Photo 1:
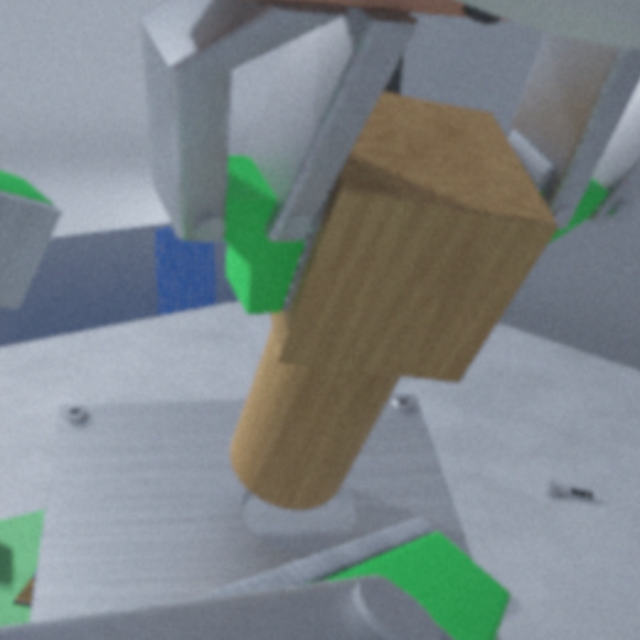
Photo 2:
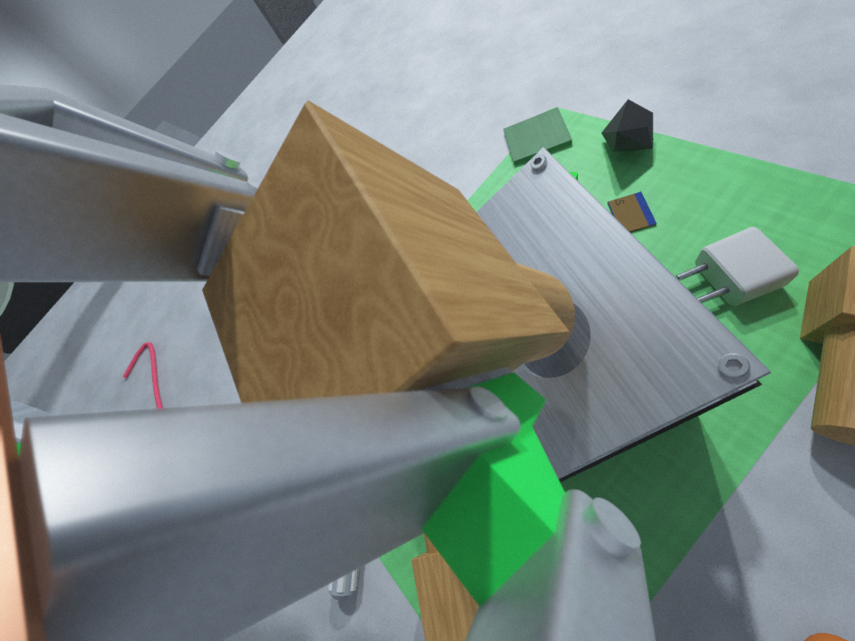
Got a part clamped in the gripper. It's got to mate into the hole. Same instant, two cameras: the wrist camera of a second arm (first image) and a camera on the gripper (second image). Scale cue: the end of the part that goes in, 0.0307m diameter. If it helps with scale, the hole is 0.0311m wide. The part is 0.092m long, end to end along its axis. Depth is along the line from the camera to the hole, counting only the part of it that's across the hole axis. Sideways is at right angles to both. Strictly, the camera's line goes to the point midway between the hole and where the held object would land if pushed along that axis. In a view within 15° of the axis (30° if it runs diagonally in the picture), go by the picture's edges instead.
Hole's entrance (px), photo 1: (298, 507)
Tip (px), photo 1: (287, 461)
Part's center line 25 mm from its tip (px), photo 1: (315, 397)
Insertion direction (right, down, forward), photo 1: [-0.01, 0.72, 0.69]
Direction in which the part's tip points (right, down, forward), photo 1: [-0.21, 0.67, 0.72]
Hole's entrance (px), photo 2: (546, 336)
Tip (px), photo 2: (528, 315)
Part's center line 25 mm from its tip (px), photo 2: (497, 314)
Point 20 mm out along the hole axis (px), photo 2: (525, 326)
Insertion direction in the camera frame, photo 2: [0.62, 0.19, 0.76]
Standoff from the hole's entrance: 16.8 mm
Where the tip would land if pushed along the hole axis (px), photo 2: (545, 324)
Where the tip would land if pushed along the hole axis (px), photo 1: (282, 501)
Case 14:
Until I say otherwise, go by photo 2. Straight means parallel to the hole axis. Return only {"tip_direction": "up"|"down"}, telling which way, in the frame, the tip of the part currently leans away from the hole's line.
{"tip_direction": "up"}
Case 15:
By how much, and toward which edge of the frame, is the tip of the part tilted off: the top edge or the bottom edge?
9° toward the top edge
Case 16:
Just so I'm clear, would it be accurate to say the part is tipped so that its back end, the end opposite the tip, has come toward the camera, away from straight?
Yes
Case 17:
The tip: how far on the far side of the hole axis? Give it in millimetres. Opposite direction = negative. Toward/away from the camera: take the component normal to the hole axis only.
2.5
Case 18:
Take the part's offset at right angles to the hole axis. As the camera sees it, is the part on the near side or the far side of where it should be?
the far side
